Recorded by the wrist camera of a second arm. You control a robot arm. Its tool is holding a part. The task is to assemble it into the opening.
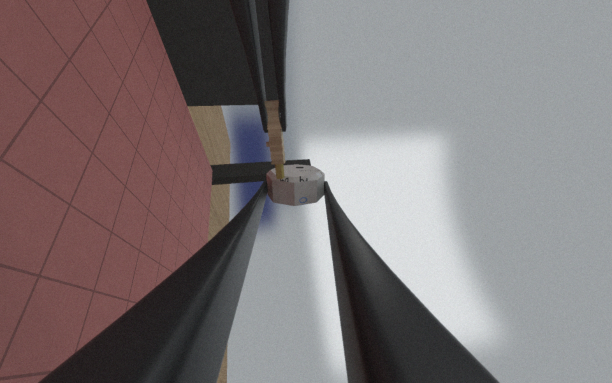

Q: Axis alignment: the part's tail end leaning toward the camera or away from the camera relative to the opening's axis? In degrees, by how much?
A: 0°
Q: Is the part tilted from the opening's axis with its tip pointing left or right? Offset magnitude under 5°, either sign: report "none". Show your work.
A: Tip at x=280, y=178
30 mm back along its center line: x=274, y=118
If it were straight, that would be at x=277, y=118
The difference has a component of 3.5 px left
At about 2.08 px/mm, that's 3.5 / 2.08 = 1.7 mm
Its tail end leans asin(1.7 / 30) = 3° that way, so its tip points right
Answer: none
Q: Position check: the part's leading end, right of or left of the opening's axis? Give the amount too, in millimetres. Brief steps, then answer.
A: Tip at x=280, y=178, opening at x=299, y=167
Gap along the axis ≈ 0.3 mm
Pushed straight in, it lands at x=280, y=178
Its miss has a component of 19.7 px left
Scale that way ≈ 1.74 px/mm
Offset = 19.7 / 1.74 = 11.3 mm
Answer: left, 11.3 mm
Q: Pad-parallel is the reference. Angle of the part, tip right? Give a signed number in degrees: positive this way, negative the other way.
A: 0
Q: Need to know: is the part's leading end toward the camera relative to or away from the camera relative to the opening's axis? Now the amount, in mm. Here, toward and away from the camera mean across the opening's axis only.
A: Hard to tell from this view: somewhere between 27.0 mm toward and 15.0 mm toward. I'd look again from closer, or from another side.
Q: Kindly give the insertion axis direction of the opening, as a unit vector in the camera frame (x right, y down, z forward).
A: [0.00, 0.94, 0.34]
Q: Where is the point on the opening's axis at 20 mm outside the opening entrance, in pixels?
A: x=299, y=134
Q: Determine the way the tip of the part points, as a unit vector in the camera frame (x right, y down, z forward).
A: [0.06, 0.94, 0.34]
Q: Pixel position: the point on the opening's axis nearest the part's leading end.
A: x=299, y=167
